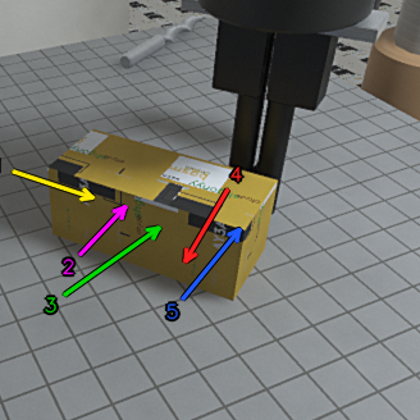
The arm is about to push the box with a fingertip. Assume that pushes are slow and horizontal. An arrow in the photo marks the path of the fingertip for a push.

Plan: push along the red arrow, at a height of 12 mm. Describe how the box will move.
It slides, and turns clockwise by about 45° (seen from above).
